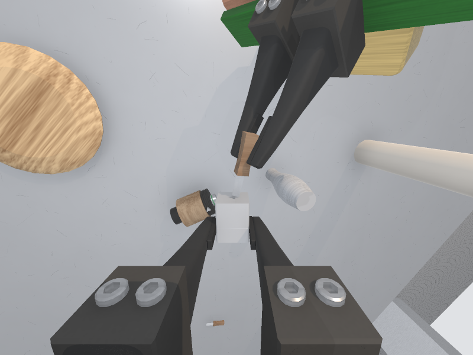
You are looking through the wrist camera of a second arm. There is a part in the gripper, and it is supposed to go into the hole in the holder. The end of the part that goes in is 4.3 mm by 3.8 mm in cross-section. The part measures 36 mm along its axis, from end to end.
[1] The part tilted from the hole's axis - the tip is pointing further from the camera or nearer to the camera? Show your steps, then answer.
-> If it were straight, the part would be seen about 69° from end-on
It's seen about 63° from end-on
Its rear end leans 69 - 63 = 6° nearer to the camera, so its tip points further from the camera
=> Further

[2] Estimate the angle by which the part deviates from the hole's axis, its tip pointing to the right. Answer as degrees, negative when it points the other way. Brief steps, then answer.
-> Tip at [235, 195]
30 mm back along its center line: [248, 144]
If it were straight, that would be at [235, 142]
The difference has a component of 12.1 px to the right
At about 1.91 px/mm, that's 12.1 / 1.91 = 6.3 mm
Its rear end leans asin(6.3 / 30) = 12° that way, so its tip points to the left
=> -12

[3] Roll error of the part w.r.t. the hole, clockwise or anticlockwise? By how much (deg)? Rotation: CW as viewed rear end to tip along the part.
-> Can't tell exactly from this view: somewhere between 5° clockwise and 57° anticlockwise. A closer look or another angle would help.
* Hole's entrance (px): [232, 197]
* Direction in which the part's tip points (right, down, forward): [-0.21, 0.91, 0.36]
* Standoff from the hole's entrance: 1.2 mm
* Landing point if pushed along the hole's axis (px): [235, 197]
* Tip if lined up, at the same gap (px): [232, 195]
